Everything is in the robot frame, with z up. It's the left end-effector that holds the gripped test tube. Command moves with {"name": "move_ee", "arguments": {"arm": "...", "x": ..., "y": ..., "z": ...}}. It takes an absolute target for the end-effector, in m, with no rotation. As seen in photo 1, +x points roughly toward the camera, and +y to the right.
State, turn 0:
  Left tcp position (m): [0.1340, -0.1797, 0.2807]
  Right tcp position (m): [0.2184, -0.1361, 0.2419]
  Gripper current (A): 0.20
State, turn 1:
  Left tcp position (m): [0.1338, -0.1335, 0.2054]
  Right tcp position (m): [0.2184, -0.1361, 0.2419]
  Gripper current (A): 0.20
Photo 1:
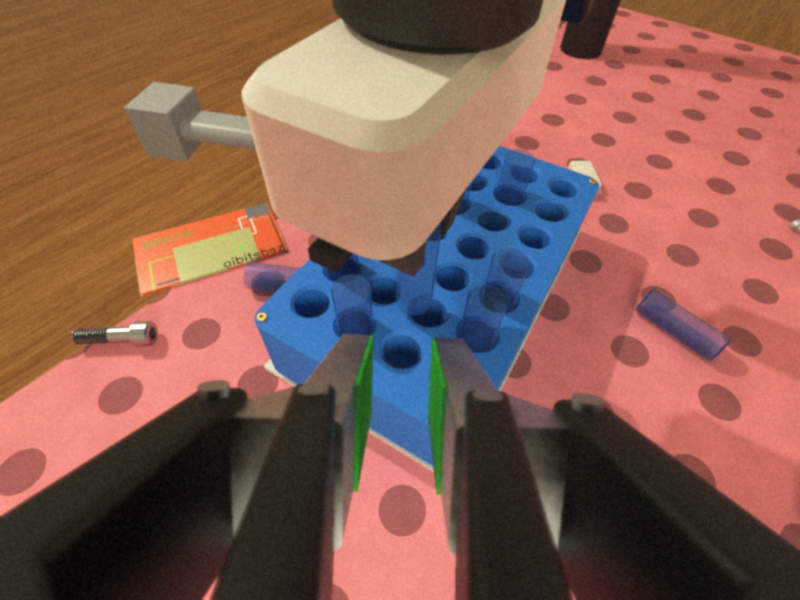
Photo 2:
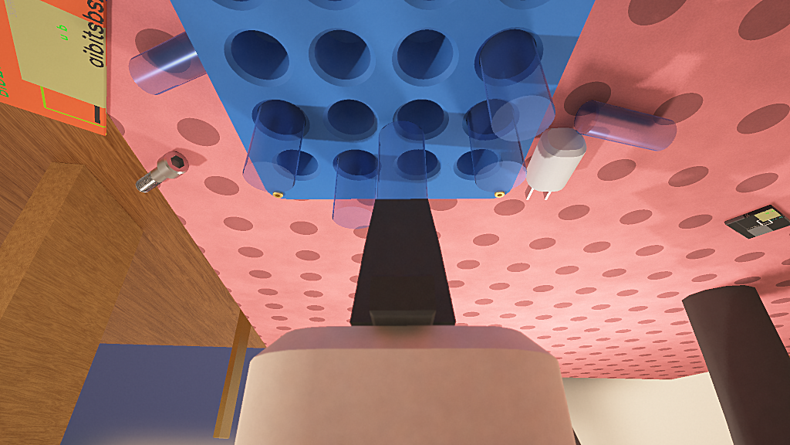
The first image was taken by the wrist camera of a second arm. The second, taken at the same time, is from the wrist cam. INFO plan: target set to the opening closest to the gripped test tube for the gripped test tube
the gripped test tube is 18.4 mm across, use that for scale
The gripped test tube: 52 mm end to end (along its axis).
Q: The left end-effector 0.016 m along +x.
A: {"name": "move_ee", "arguments": {"arm": "left", "x": 0.1498, "y": -0.1335, "z": 0.2054}}

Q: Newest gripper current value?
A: 0.20 A
